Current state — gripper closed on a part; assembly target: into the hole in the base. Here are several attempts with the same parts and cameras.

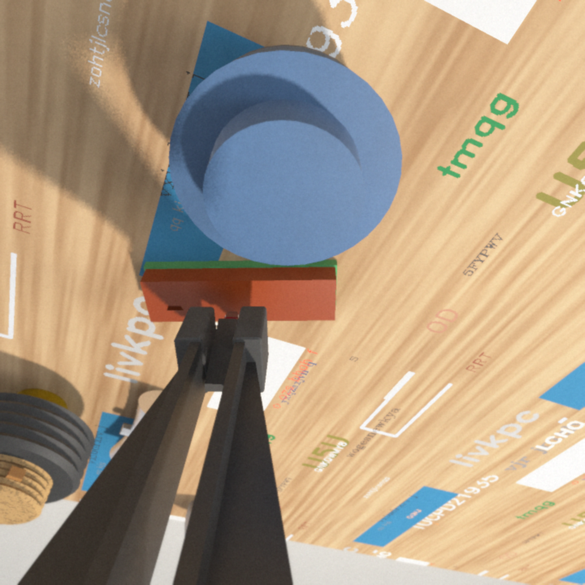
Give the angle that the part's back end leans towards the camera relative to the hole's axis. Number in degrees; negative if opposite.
0
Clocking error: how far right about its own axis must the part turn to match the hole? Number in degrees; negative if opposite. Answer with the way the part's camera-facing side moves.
-4
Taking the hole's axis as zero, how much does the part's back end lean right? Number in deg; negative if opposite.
0
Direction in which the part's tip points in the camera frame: [0.02, -0.61, 0.80]

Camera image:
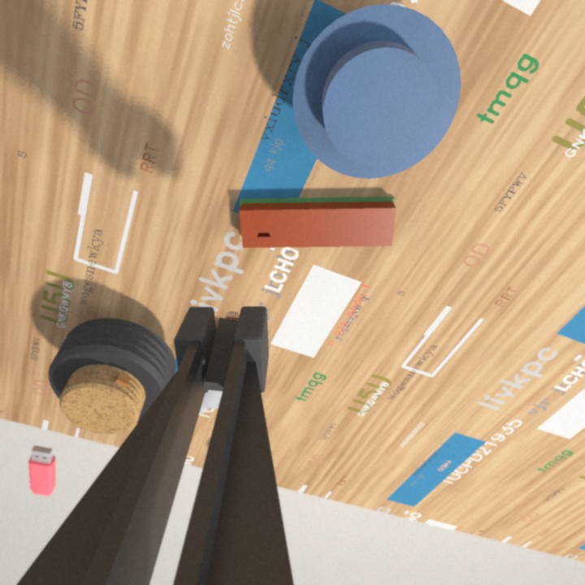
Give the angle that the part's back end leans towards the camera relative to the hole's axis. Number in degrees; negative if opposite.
-4
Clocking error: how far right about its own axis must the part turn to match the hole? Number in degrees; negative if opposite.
-9
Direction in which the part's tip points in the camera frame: [0.03, -0.59, 0.81]

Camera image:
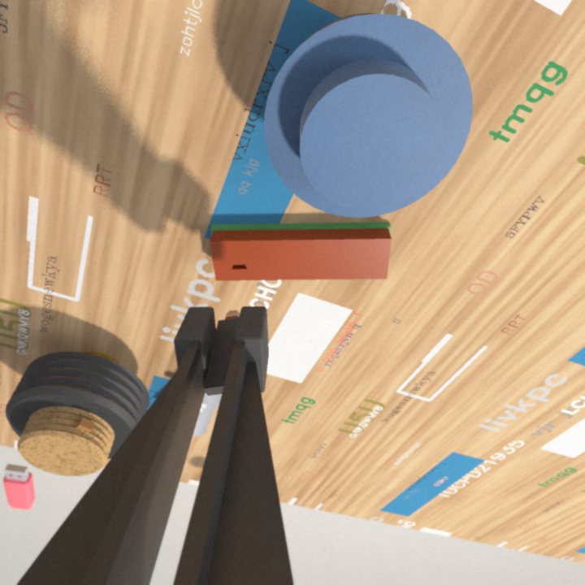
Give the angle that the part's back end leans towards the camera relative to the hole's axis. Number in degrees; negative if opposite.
-2
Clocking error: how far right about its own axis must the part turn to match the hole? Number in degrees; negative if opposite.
11
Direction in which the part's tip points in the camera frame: [0.02, -0.64, 0.77]

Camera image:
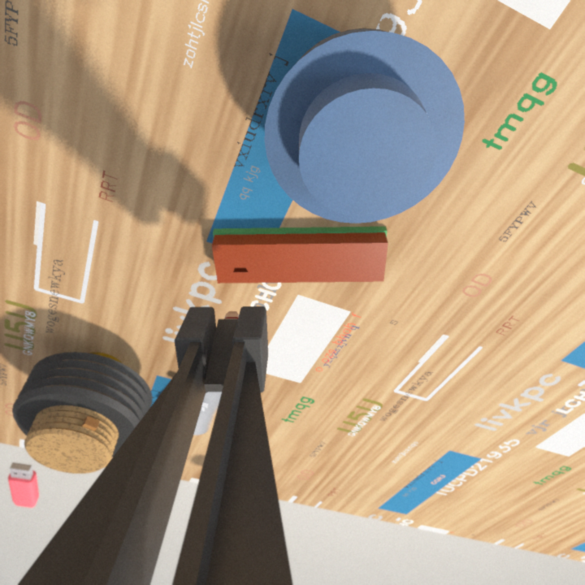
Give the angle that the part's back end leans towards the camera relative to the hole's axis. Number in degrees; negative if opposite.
0
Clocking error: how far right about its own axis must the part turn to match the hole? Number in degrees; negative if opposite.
0
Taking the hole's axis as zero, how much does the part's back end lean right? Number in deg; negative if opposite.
0
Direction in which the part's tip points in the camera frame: [0.01, -0.61, 0.80]
